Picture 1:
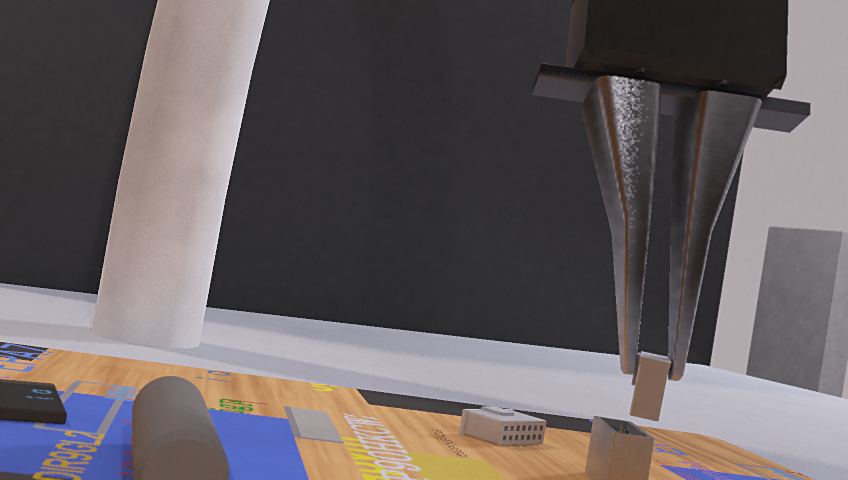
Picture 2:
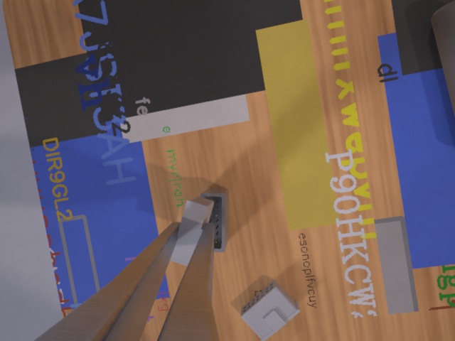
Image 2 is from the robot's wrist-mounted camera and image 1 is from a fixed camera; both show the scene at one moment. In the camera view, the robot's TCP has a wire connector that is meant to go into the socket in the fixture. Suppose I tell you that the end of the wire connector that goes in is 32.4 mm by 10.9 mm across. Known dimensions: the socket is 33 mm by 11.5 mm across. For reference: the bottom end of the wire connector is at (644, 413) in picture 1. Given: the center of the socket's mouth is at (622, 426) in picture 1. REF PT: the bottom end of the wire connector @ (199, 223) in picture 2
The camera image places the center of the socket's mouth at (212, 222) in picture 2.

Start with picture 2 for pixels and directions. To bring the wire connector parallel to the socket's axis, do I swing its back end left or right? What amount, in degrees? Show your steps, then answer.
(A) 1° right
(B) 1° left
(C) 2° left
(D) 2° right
Leading end at (199, 223)
20 mm back along its center line: (189, 232)
If it were straight, that would be at (191, 232)
The difference has a component of 1.3 px left
At about 1.83 px/mm, that's 1.3 / 1.83 = 0.7 mm
Its back end leans asin(0.7 / 20) = 2° that way, so its leading end points right
Final answer: D

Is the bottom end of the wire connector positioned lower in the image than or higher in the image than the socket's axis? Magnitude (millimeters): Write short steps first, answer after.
Leading end at (199, 223), socket at (212, 222)
Gap along the axis ≈ 6.3 mm
Pushed straight in, it lands at (201, 221)
Its miss has a component of 0.9 px up in the image
Scale that way ≈ 1.58 px/mm
Offset = 0.9 / 1.58 = 0.6 mm
Final answer: 0.6 mm higher

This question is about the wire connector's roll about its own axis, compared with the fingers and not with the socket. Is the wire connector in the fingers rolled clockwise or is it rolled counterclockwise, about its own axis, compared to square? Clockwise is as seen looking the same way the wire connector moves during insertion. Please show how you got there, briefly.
Across its leading end, its midline runs from (190, 221) to (207, 226)
Square in the fingers, that would run from (190, 223) to (207, 224)
So it's rolled about 15° clockwise
Final answer: clockwise

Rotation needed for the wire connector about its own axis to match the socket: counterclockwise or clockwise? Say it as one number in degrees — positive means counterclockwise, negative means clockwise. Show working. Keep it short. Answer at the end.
Across its leading end, its midline runs from (190, 221) to (207, 226)
Matched to the socket, that would run from (190, 223) to (207, 224)
So it's rolled about 15° clockwise
Final answer: 15
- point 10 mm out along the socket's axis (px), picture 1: (626, 401)
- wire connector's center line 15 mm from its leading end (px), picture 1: (651, 375)
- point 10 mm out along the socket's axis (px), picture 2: (209, 226)
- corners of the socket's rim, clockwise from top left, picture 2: (203, 196), (221, 196), (221, 249), (203, 248)
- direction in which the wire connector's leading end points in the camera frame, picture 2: [0.14, -0.04, 0.99]
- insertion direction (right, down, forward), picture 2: [0.11, -0.05, 0.99]
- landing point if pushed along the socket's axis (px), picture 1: (641, 429)
